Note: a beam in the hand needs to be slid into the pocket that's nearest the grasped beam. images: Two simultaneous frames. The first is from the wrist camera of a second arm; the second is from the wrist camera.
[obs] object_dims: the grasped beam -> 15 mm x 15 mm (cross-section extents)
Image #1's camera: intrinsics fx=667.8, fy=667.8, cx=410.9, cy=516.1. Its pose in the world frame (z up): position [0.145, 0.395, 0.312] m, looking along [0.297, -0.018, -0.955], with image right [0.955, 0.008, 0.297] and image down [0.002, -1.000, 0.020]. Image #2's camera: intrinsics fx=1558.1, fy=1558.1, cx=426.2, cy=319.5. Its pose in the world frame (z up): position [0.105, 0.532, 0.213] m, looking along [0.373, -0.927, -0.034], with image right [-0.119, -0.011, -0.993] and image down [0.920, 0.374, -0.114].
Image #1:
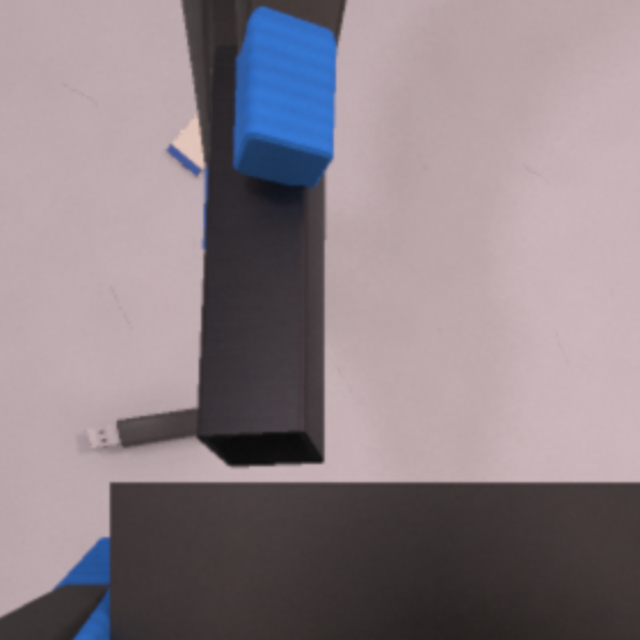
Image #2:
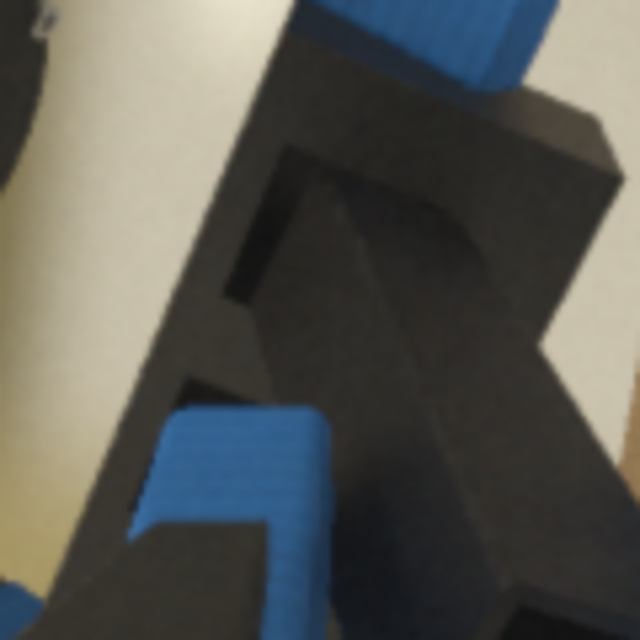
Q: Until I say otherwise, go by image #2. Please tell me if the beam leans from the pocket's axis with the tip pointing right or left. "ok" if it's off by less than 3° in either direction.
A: left
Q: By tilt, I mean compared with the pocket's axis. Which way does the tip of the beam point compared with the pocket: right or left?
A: Left
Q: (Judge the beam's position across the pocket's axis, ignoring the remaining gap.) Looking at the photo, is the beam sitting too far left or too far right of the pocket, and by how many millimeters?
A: Too far right, 2.3 mm
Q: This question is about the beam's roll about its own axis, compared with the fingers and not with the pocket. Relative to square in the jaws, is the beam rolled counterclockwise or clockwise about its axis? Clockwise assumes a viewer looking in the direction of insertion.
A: clockwise
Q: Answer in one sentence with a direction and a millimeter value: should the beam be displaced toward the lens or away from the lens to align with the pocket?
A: It should be displaced 0.9 mm away from the lens.
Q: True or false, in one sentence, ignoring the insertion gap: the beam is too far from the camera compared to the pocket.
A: False, it is not too far from the camera.
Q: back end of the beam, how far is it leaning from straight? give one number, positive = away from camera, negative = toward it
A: +2°
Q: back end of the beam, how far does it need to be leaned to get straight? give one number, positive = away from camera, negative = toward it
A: -2°
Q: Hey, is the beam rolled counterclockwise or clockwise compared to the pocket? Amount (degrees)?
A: clockwise, 3°
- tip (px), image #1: (264, 450)
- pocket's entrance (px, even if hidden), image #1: (272, 487)
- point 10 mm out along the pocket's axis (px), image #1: (272, 415)
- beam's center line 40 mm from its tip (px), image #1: (269, 204)
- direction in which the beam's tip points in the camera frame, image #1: [0.03, 0.98, -0.21]
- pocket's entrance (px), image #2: (333, 254)
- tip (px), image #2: (358, 268)
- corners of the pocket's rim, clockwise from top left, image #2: (285, 142), (450, 211), (379, 360), (219, 296)
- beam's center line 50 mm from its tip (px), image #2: (503, 595)
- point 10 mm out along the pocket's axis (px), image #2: (329, 293)
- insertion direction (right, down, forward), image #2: [-0.01, -0.38, 0.93]
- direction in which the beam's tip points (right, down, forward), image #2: [-0.21, -0.42, 0.88]
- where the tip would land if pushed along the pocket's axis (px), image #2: (359, 248)
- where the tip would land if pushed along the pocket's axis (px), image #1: (264, 487)
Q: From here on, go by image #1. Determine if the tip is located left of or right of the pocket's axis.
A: left
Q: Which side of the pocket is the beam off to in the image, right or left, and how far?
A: Left, 1.1 mm
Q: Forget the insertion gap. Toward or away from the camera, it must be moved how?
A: Toward the camera
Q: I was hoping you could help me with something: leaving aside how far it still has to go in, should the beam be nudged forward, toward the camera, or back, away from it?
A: forward
